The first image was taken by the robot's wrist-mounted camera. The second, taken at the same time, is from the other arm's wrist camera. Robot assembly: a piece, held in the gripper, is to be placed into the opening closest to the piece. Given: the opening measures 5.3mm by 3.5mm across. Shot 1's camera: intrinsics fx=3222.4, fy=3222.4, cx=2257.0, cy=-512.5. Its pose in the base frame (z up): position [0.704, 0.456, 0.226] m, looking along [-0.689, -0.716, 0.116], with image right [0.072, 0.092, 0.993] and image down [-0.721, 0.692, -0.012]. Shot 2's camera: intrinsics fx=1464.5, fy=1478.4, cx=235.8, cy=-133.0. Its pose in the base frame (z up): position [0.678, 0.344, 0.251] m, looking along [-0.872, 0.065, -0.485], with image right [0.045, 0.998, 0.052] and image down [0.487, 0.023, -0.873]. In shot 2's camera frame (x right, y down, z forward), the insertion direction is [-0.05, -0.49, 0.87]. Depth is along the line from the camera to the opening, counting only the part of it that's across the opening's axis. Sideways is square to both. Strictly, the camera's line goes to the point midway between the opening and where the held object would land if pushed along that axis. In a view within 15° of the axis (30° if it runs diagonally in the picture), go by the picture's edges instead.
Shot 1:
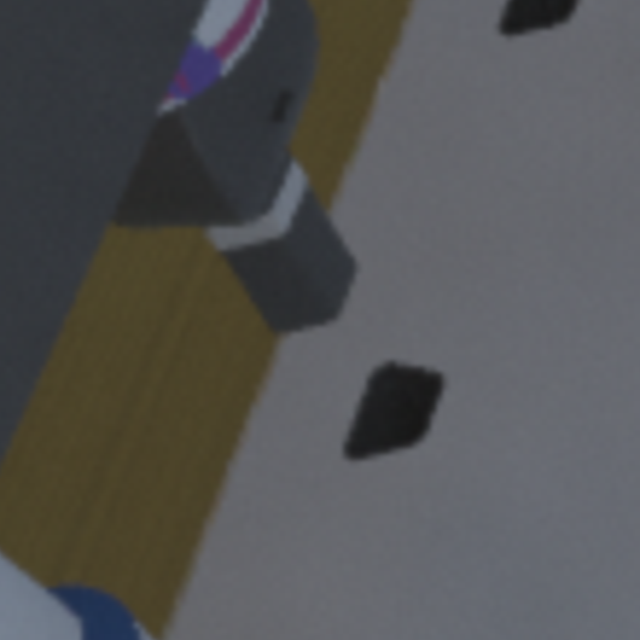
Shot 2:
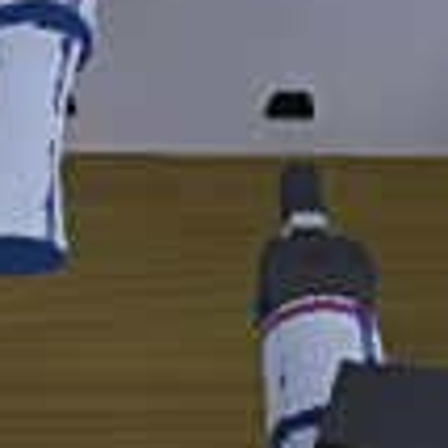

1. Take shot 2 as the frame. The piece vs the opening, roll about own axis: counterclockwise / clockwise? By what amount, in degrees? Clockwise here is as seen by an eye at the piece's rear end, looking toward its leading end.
0°
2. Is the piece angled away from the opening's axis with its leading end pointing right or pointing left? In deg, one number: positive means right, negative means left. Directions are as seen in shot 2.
0
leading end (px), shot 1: (319,294)
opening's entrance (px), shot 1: (396,410)
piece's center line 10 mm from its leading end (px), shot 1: (246,177)
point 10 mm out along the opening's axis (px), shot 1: (330,304)
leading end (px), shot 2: (300,173)
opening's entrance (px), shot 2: (290,105)
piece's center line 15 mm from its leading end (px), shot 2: (313,279)
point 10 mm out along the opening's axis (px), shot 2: (297,165)
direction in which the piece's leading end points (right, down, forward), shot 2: [-0.05, -0.49, 0.87]
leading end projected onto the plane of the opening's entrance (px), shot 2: (291,106)
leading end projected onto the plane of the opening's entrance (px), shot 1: (393,413)
